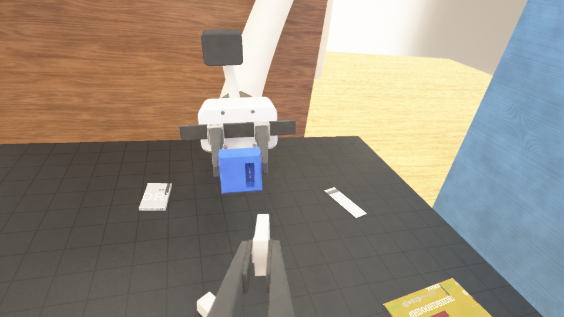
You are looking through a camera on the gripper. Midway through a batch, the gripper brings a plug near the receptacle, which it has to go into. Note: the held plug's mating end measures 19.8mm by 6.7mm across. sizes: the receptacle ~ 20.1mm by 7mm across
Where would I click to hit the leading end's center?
(263, 228)
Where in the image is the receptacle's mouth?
(250, 175)
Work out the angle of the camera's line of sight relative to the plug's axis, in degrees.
32
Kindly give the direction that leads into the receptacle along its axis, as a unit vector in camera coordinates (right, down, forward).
[-0.14, -0.35, 0.93]
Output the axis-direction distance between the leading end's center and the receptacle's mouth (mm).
60
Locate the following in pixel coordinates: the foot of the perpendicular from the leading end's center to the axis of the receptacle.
(254, 214)
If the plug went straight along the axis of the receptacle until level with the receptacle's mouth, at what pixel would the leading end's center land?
(257, 187)
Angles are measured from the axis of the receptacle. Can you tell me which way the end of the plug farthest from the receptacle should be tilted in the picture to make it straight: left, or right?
Right
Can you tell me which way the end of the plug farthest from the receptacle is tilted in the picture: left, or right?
Left
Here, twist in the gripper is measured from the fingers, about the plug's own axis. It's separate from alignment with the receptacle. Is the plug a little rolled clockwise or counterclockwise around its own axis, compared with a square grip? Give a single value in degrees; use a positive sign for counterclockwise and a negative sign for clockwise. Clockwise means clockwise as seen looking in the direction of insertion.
0
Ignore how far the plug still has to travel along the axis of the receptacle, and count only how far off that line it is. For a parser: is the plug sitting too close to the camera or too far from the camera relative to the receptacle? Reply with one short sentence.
It is too far from the camera.
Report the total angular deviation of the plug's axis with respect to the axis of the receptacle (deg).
8
